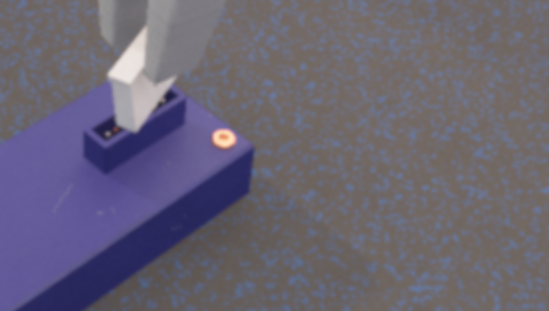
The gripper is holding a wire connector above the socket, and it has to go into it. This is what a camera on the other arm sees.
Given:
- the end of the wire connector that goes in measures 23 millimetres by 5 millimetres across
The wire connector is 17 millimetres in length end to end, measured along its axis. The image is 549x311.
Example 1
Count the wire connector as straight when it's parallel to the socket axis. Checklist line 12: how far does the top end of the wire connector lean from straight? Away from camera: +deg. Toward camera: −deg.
-5°
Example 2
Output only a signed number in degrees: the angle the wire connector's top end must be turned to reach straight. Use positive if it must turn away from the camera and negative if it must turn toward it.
5
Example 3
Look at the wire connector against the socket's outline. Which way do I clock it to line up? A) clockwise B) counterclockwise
A
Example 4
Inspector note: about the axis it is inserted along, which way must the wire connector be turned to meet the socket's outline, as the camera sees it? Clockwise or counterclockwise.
clockwise
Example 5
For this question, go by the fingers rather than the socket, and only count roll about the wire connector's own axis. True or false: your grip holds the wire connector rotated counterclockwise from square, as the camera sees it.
True
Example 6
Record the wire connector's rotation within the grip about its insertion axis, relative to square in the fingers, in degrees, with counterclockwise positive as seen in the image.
+23°
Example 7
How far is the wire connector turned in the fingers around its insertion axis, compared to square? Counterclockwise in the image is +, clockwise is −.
23°
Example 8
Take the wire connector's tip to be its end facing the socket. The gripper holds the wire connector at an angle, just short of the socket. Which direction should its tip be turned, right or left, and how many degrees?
Left, 5 degrees
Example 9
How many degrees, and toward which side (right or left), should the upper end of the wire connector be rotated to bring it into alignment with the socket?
5° to the right
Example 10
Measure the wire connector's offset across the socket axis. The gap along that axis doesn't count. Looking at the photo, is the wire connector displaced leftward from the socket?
No
